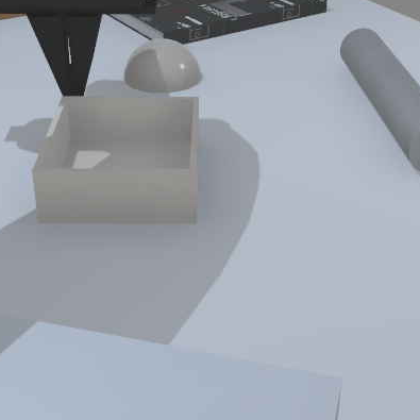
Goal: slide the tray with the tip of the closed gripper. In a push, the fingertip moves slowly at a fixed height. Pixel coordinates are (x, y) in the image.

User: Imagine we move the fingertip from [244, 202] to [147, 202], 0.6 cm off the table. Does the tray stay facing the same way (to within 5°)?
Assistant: No

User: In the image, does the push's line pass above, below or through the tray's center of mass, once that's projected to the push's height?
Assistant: Below it

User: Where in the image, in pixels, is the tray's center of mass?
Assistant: [124, 162]

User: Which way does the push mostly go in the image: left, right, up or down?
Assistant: left
